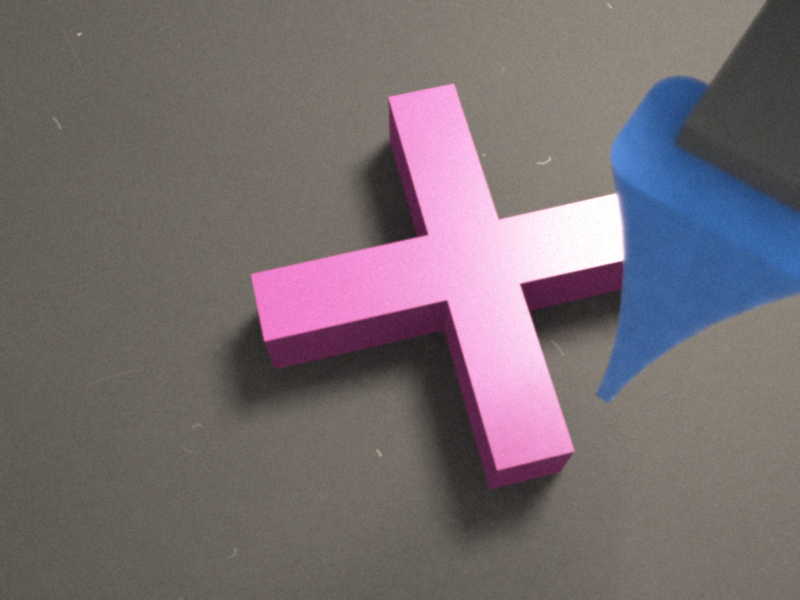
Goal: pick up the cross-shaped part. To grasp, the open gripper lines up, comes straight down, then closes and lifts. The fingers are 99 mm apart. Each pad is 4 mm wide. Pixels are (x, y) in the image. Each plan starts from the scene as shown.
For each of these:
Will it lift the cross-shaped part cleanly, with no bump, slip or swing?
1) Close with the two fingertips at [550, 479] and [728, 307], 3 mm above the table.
No.
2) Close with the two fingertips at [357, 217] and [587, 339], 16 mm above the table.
Yes.
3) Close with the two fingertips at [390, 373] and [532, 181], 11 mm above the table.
Yes.
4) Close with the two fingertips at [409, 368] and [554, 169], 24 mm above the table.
Yes.
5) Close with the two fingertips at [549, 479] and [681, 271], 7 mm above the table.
No.
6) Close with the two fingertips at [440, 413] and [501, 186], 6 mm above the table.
Yes.
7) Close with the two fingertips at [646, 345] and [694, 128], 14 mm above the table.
No.
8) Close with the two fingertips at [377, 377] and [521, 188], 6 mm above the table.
Yes.
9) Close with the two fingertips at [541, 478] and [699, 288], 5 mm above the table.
No.
